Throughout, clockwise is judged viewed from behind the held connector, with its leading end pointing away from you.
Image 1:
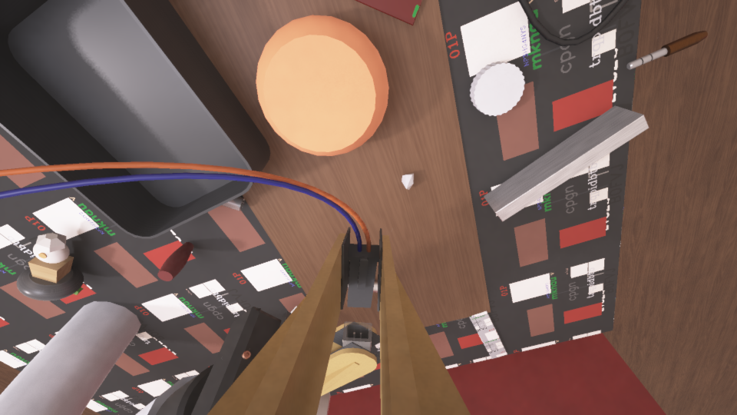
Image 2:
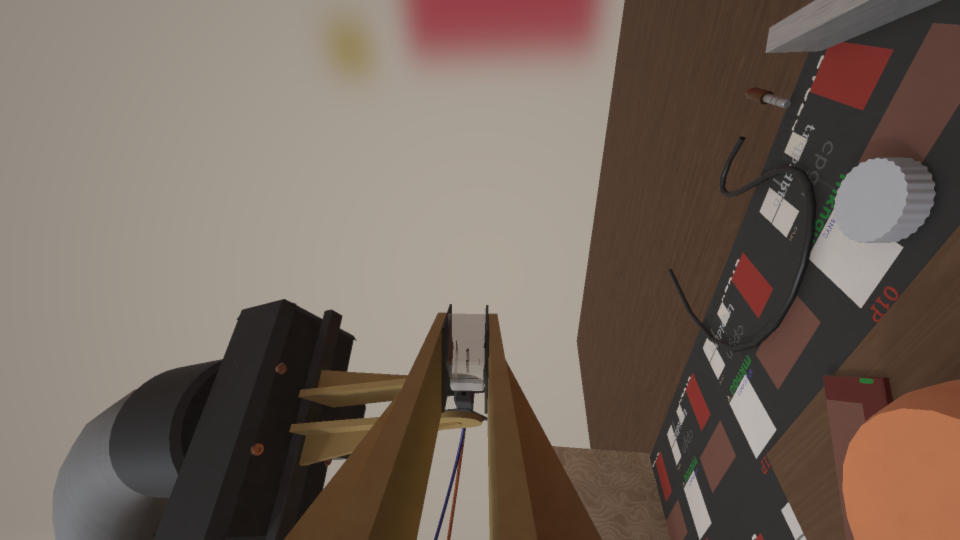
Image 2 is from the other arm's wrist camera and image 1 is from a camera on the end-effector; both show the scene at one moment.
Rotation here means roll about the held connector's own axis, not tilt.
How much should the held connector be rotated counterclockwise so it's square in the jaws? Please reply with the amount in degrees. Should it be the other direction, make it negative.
-3
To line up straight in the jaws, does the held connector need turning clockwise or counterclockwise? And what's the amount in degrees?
3° clockwise
